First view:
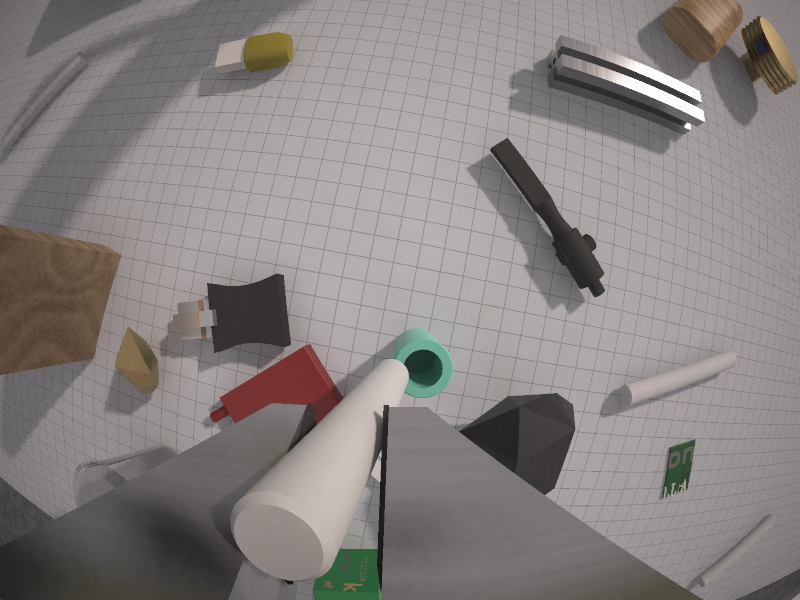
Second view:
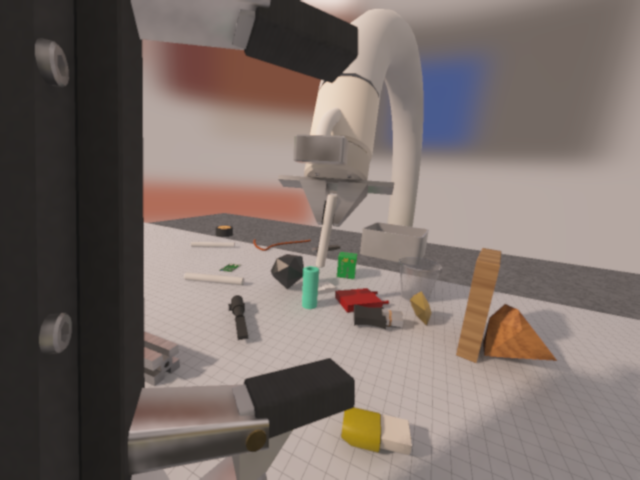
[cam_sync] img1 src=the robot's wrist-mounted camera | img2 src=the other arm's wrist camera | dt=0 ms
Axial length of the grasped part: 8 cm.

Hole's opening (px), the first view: x=423, y=369
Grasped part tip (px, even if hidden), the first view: x=391, y=375
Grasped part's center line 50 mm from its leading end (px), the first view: x=351, y=435
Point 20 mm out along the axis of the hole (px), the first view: x=428, y=383
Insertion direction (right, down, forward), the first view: [0.00, 0.01, 1.00]
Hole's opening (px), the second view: x=311, y=268
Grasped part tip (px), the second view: x=320, y=266
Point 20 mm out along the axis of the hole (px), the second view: x=312, y=251
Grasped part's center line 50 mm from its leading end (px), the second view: x=327, y=222
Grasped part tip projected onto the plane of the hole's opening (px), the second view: x=319, y=269
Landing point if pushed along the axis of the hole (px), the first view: x=391, y=373

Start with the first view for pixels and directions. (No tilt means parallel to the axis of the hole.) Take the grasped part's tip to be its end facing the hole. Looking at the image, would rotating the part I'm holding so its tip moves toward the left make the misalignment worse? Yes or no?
No

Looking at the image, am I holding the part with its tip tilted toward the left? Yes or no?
No

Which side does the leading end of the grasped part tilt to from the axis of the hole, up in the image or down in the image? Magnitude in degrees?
0°

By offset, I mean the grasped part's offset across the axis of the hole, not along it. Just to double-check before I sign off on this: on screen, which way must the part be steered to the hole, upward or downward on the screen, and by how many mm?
Upward, 1.2 mm

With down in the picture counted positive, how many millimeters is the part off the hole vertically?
1.2 mm

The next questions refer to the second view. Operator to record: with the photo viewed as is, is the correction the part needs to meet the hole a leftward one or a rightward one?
Leftward

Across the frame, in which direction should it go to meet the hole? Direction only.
left
